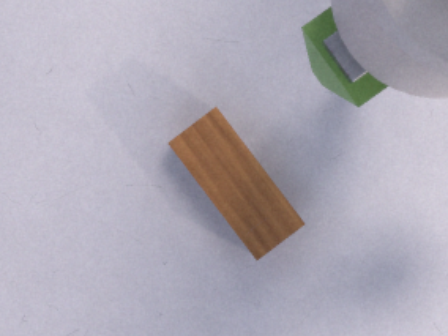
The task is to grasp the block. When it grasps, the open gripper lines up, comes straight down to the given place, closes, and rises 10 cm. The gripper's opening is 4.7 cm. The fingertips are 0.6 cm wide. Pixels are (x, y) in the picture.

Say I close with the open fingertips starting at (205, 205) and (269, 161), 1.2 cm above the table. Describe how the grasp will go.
It's held firmly, and lifts cleanly.
